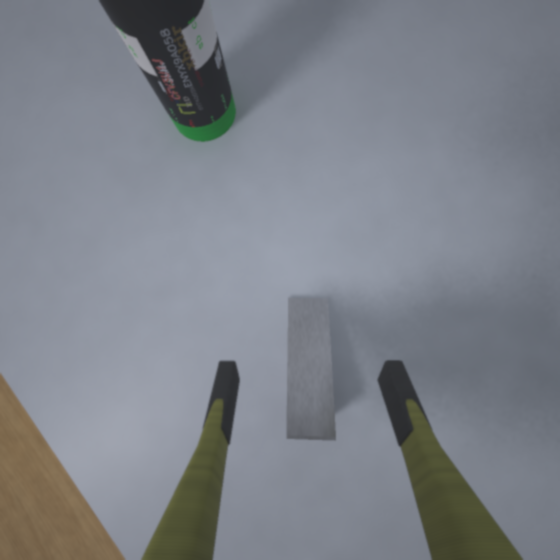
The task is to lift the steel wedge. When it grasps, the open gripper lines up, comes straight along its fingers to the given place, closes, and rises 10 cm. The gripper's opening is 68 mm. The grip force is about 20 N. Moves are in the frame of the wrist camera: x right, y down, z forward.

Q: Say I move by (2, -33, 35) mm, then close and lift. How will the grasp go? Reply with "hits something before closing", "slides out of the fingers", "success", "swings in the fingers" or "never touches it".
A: never touches it

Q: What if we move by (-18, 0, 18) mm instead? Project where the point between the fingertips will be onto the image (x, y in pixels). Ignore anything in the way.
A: (272, 357)

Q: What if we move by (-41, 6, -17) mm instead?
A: (214, 401)

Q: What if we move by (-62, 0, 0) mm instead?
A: (179, 370)
